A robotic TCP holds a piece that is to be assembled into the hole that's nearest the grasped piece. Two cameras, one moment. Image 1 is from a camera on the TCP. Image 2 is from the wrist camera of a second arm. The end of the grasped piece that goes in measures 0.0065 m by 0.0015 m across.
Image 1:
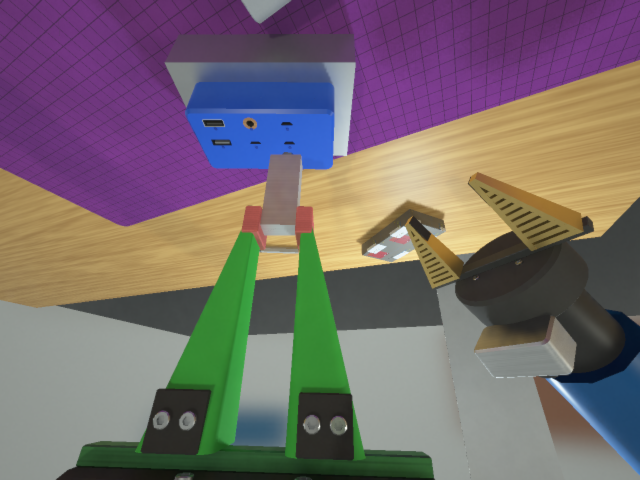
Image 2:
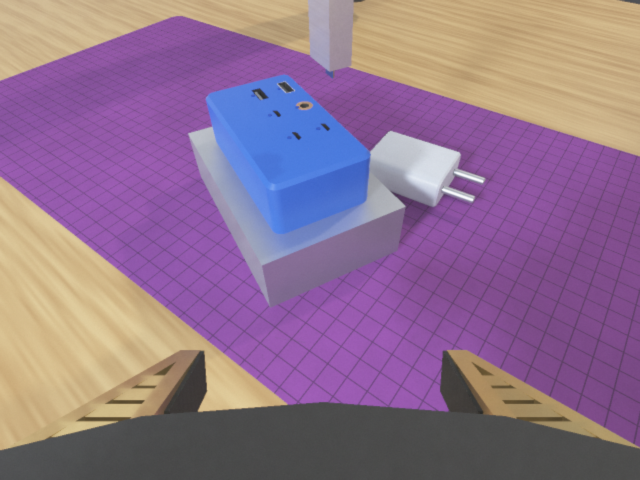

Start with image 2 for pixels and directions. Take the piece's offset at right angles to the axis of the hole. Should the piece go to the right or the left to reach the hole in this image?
The left
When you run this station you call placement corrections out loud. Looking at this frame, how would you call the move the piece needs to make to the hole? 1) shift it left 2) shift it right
1
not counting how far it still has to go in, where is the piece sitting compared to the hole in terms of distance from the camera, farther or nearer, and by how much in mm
nearer, 2 mm
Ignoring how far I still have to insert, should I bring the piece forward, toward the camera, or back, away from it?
I should bring it back.
